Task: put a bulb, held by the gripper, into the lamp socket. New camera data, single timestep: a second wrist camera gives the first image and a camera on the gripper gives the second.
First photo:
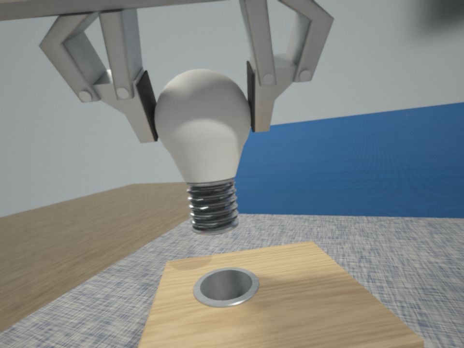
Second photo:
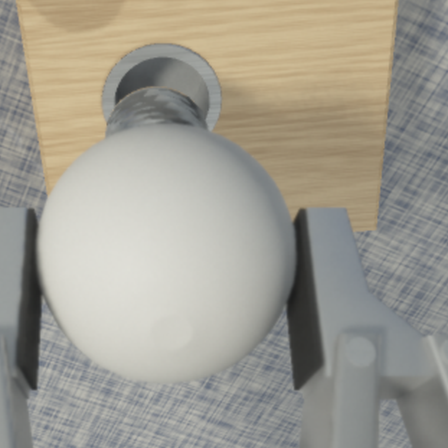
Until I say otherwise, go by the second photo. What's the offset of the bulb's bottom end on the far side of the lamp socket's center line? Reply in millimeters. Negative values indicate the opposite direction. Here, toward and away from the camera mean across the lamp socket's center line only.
-3.9
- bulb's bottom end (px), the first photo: (215, 226)
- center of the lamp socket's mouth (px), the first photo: (226, 283)
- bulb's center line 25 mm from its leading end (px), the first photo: (210, 179)
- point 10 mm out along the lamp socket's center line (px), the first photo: (224, 265)
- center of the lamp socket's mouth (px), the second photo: (161, 103)
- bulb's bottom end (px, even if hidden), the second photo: (155, 133)
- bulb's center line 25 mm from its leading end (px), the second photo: (159, 178)
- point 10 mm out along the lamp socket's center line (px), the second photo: (163, 116)
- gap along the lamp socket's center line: 30.1 mm
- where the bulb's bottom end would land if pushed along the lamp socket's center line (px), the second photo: (152, 91)
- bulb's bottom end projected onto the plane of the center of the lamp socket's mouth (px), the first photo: (221, 280)
